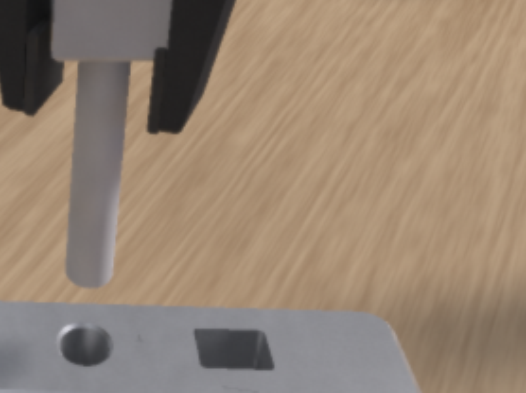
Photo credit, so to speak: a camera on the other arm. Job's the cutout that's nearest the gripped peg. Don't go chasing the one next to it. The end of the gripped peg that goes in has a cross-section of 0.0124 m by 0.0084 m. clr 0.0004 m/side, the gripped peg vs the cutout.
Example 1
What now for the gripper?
It's lined up and straight, so guide it straight in.
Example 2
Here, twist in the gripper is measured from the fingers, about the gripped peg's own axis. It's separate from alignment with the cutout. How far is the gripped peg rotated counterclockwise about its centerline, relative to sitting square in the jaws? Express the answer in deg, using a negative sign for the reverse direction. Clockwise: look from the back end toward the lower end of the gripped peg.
18
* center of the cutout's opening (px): (84, 343)
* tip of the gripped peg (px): (88, 270)
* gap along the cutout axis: 15.8 mm
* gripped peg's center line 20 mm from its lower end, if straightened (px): (96, 168)
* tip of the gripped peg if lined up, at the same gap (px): (90, 270)
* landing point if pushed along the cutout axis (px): (83, 343)
